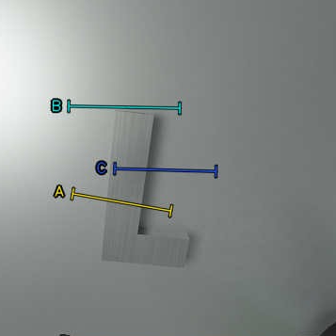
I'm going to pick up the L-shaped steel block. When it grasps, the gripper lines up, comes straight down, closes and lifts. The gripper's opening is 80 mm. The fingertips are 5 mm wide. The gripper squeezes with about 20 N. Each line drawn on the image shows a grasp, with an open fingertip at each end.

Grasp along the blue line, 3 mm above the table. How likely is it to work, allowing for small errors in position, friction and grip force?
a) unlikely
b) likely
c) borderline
a
